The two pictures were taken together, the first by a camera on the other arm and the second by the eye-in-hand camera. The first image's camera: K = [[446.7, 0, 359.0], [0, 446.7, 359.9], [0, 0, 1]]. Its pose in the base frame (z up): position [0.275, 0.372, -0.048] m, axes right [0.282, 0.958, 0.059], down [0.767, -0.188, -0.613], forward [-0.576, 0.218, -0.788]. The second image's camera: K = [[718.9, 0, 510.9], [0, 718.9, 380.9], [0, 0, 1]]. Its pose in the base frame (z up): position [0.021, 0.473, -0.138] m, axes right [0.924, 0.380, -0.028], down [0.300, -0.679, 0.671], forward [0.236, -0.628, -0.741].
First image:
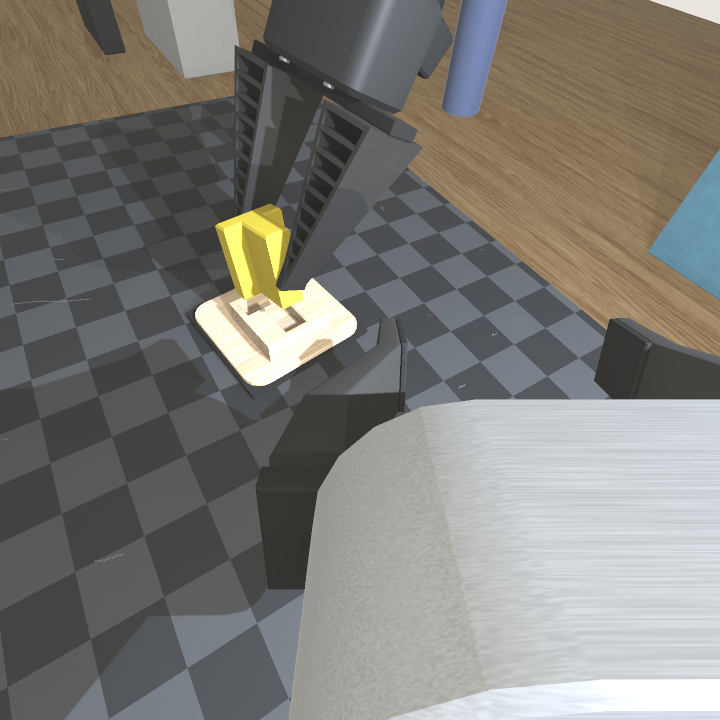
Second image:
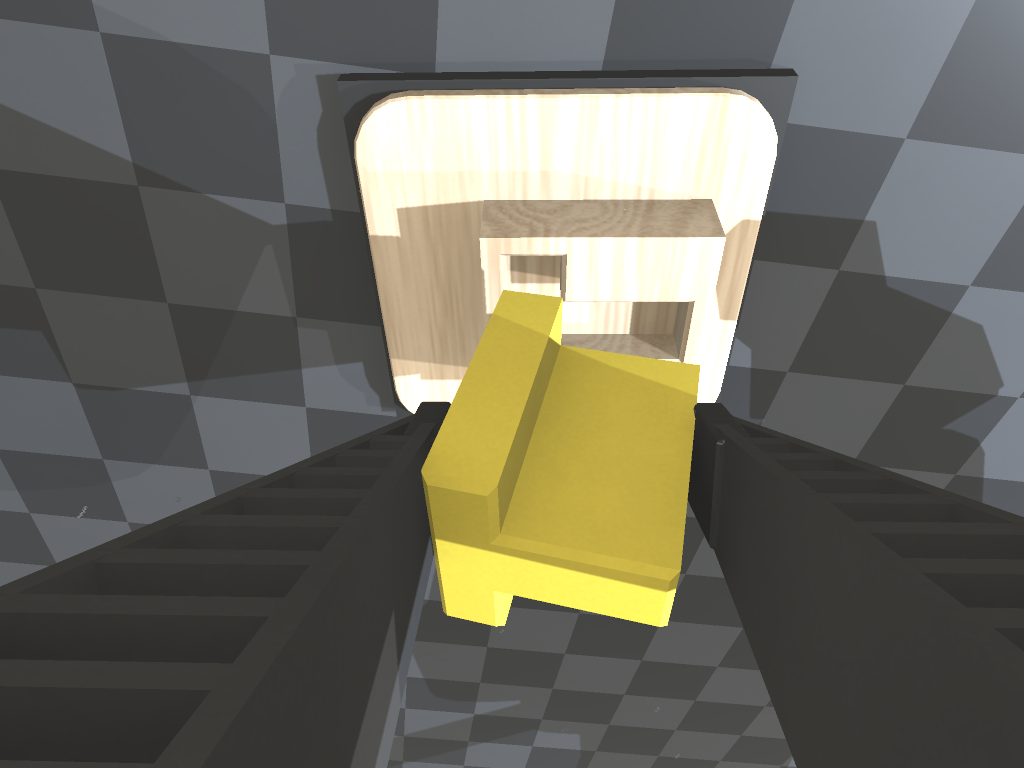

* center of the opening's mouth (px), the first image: x=279, y=308
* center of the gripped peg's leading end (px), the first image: x=277, y=293
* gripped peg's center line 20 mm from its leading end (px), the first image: x=270, y=265
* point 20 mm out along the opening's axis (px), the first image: x=276, y=285
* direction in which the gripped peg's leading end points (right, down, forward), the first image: [0.09, 0.74, 0.67]
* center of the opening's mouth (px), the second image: x=595, y=334
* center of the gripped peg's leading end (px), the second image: x=598, y=376
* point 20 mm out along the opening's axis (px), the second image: x=601, y=399
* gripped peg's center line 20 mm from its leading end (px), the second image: x=580, y=450
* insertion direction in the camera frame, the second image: [0.03, -0.67, 0.74]
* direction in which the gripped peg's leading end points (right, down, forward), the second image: [0.25, -0.65, 0.71]
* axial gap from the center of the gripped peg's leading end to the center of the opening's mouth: 1.32 cm
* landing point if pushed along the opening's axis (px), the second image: x=594, y=334
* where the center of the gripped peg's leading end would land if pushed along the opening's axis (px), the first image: x=279, y=308
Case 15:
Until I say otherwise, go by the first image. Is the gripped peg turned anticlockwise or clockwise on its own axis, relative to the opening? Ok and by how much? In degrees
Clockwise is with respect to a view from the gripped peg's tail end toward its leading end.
0°
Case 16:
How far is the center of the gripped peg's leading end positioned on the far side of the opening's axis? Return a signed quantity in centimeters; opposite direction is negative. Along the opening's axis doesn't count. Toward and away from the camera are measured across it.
0.00
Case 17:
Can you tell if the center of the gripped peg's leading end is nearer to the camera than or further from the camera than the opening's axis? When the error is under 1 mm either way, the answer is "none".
none
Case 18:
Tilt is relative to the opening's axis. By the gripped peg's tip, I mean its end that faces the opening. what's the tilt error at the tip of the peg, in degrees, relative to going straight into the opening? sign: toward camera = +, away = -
+11°
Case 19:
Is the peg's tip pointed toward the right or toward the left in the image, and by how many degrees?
Toward the right, 6°
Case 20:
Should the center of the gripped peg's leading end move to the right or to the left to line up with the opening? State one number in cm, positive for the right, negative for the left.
0.01
